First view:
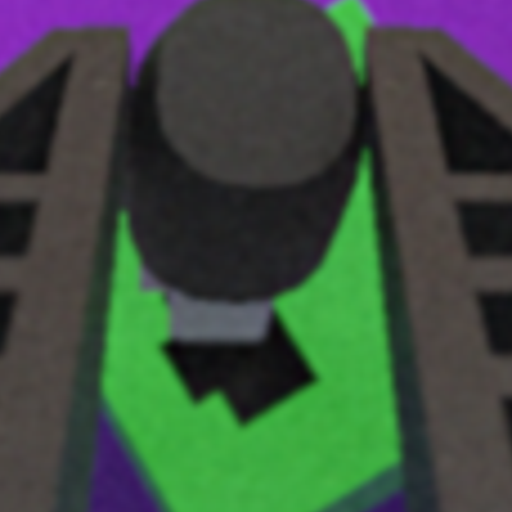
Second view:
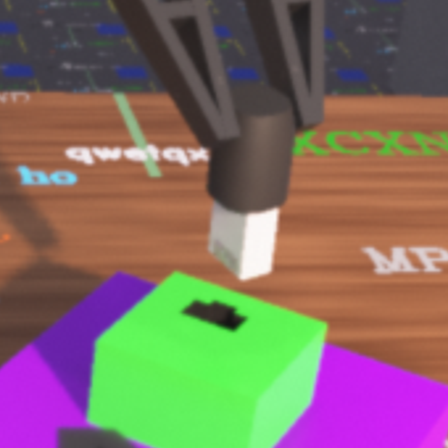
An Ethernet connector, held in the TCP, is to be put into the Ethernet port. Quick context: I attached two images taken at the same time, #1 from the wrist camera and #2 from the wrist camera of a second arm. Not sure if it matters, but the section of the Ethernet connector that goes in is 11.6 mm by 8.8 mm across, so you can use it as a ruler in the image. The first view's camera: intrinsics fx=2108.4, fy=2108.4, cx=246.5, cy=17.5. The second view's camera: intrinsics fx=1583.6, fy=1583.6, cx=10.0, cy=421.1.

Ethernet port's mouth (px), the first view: (239,337)
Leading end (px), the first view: (214,261)
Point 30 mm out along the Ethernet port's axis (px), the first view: (237,232)
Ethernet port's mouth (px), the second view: (214,315)
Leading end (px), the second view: (238,261)
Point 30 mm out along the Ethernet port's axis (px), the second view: (236,180)
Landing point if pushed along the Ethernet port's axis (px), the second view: (228,320)
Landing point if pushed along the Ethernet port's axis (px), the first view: (217,305)
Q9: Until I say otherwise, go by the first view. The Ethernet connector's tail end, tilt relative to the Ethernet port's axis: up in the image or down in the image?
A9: Up
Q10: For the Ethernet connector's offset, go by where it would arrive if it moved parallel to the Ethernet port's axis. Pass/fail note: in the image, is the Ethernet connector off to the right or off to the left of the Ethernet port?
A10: Off to the left
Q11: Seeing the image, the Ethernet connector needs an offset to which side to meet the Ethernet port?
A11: The right
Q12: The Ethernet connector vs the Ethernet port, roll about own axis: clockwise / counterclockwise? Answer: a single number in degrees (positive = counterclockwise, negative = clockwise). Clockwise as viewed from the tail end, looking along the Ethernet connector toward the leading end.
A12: -31
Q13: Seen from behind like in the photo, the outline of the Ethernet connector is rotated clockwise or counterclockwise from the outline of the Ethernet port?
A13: clockwise
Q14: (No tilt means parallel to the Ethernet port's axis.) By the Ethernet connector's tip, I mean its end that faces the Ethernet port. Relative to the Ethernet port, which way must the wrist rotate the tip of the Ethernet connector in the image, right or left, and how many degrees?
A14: Right, 5 degrees
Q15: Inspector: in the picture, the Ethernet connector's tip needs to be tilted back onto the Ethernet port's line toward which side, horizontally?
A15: Right
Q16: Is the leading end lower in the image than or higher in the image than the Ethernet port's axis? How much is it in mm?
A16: Higher, 2.6 mm
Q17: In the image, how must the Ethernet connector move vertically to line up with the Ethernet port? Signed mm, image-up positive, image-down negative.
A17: -2.6 mm
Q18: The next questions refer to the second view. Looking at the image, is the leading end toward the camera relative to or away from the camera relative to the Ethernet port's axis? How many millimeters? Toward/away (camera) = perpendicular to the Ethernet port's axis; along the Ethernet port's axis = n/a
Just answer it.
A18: Toward, 0.9 mm
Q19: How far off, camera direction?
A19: 0.9 mm too close to the camera.
